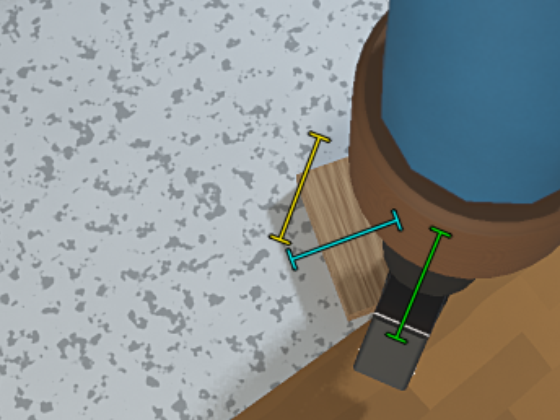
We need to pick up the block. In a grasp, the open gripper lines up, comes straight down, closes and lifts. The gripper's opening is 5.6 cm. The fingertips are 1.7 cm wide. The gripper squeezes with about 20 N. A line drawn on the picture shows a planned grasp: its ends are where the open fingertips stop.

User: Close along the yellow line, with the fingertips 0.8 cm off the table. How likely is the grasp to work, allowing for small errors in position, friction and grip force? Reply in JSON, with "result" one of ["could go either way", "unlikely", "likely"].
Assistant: {"result": "unlikely"}
